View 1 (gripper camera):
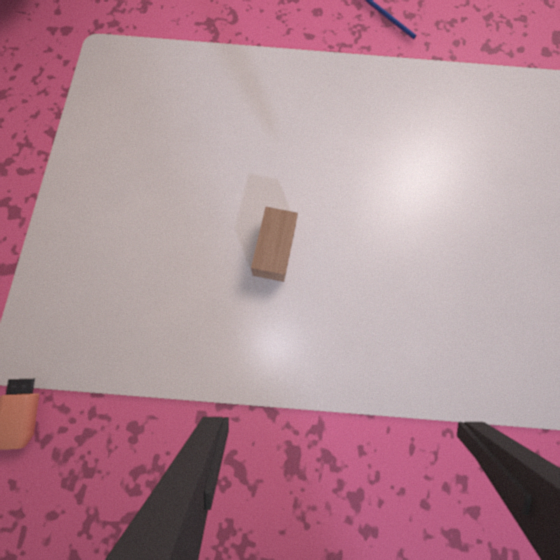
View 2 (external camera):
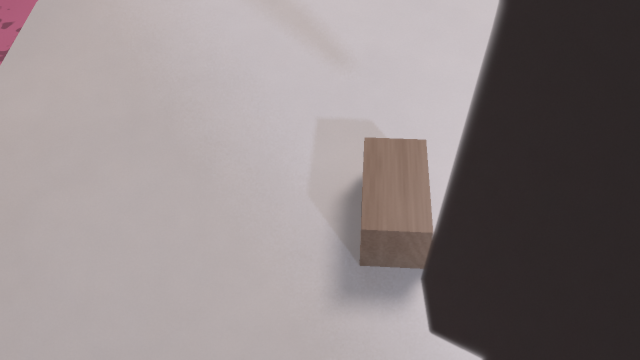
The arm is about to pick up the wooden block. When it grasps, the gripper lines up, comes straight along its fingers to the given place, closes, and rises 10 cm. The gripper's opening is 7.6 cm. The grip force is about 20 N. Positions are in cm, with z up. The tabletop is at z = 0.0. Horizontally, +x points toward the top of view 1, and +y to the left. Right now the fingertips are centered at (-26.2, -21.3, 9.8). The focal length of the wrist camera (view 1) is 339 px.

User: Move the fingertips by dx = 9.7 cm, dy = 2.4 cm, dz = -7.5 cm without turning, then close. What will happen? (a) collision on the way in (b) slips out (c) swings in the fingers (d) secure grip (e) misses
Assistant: e
